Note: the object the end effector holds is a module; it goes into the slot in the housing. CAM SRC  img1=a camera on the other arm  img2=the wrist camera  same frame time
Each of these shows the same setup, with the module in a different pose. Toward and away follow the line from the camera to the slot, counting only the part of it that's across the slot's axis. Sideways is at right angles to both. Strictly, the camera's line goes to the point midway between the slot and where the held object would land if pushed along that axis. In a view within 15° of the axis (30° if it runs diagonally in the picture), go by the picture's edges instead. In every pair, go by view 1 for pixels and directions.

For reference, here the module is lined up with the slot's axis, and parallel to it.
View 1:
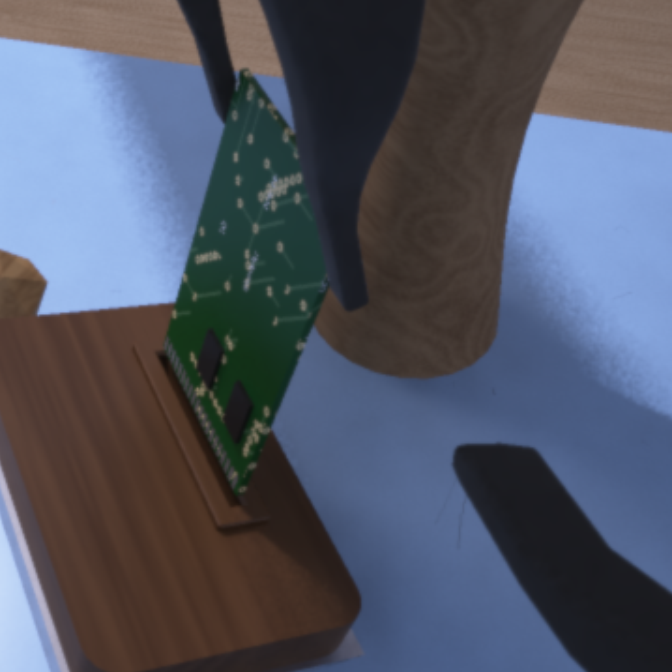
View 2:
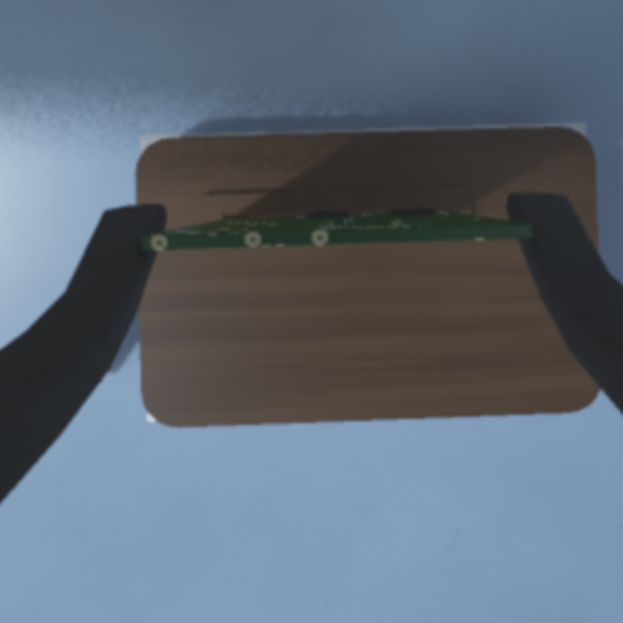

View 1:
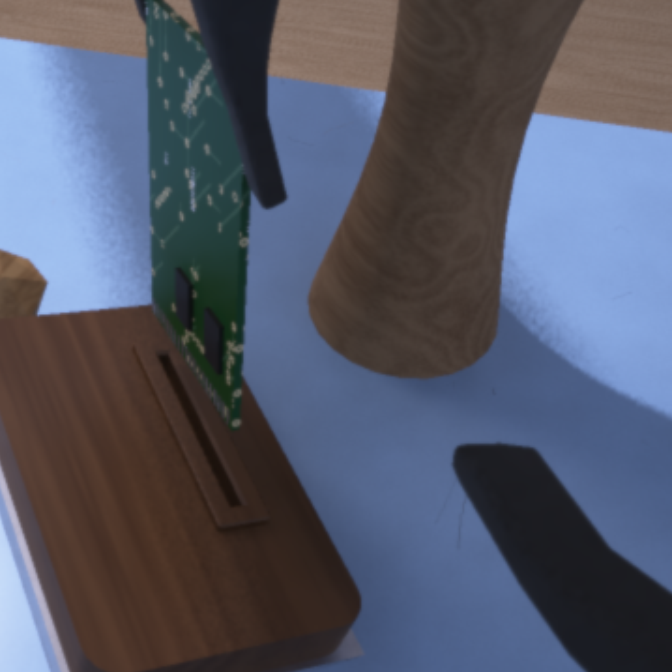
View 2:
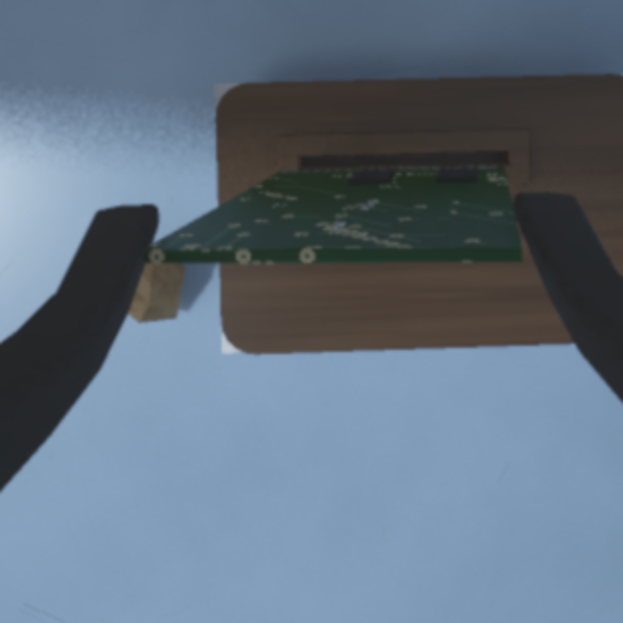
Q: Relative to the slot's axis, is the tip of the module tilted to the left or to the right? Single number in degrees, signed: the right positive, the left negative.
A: 13.3

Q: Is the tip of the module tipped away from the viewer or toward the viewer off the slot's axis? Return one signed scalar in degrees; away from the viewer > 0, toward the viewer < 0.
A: -3.2

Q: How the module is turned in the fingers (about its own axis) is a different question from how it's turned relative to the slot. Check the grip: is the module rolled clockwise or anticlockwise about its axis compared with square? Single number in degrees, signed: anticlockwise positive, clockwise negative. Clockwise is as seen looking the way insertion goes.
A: 0.8
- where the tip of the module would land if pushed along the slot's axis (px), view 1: [178, 411]
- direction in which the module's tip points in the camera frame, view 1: [0.02, 0.75, 0.67]
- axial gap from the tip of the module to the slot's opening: 13.1 mm

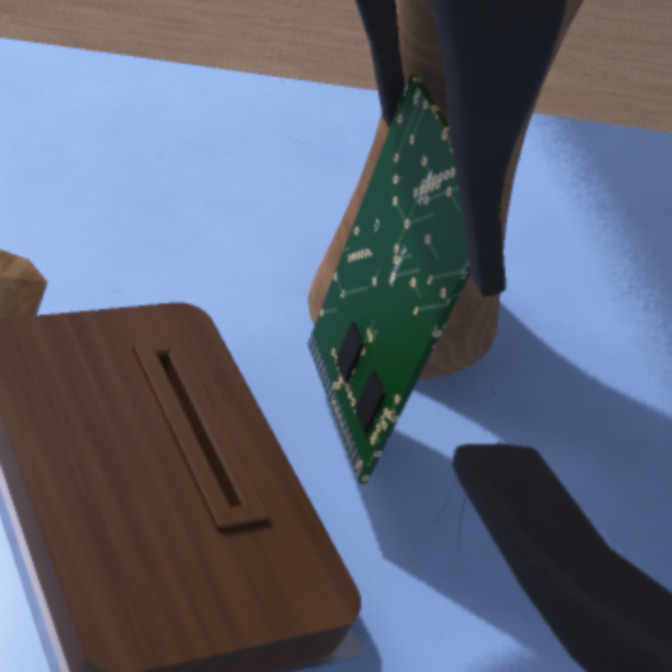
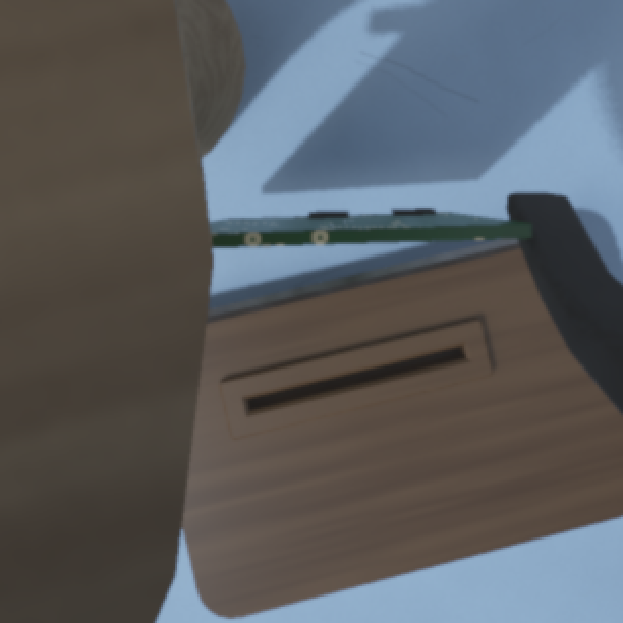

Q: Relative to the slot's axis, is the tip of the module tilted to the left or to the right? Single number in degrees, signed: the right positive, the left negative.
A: 1.3

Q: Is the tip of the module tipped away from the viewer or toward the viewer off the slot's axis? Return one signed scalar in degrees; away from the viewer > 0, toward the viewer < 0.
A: -1.7

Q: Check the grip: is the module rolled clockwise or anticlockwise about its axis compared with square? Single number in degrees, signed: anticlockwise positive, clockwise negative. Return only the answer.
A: 0.0
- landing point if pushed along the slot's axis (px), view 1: [332, 416]
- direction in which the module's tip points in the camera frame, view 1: [-0.18, 0.68, 0.71]
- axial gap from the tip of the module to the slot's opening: 1.9 mm

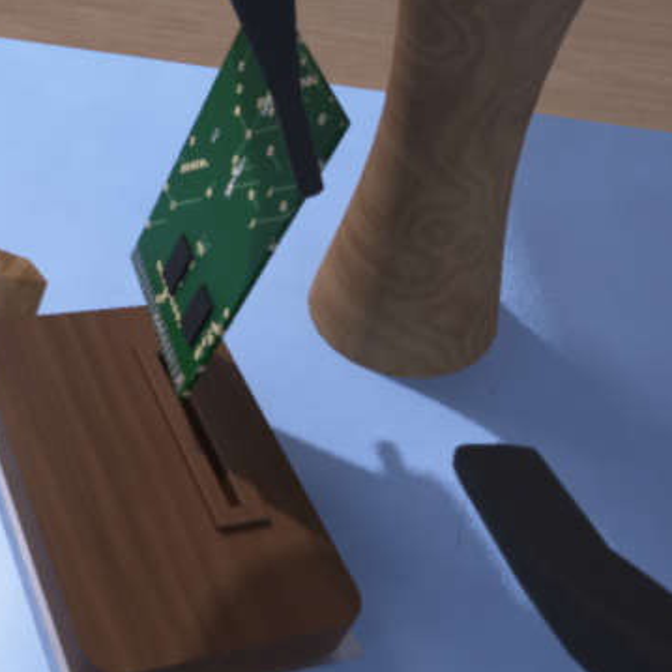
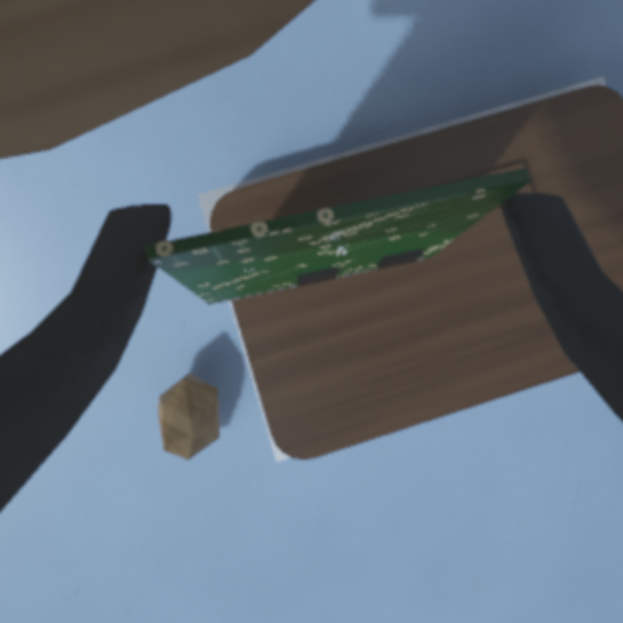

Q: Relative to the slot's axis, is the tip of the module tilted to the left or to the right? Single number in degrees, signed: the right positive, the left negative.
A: -10.2

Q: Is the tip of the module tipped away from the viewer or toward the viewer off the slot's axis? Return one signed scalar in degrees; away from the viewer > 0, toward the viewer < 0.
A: -3.0

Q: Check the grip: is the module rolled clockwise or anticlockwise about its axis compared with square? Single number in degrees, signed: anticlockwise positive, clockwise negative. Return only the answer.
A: 10.6
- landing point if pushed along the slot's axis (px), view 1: [147, 356]
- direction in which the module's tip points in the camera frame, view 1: [-0.37, 0.63, 0.68]
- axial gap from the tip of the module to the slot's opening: 9.3 mm
